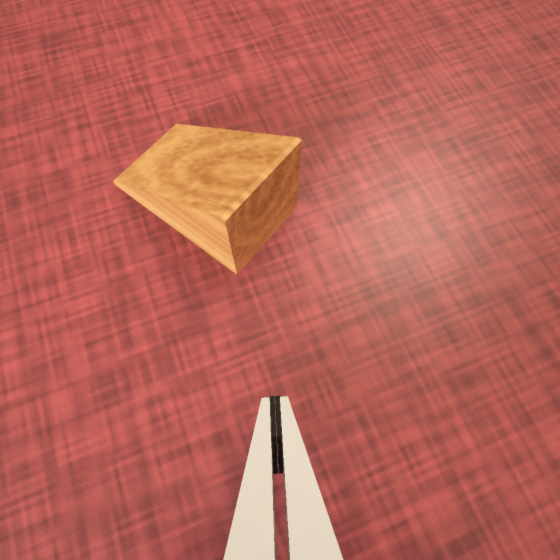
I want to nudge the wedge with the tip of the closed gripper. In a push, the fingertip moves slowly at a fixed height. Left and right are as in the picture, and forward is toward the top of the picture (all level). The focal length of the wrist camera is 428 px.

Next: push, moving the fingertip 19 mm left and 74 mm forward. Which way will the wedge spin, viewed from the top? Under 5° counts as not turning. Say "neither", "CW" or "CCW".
neither

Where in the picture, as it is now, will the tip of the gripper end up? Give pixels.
(228, 219)

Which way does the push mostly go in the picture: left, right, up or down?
up

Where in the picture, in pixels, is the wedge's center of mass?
(218, 188)
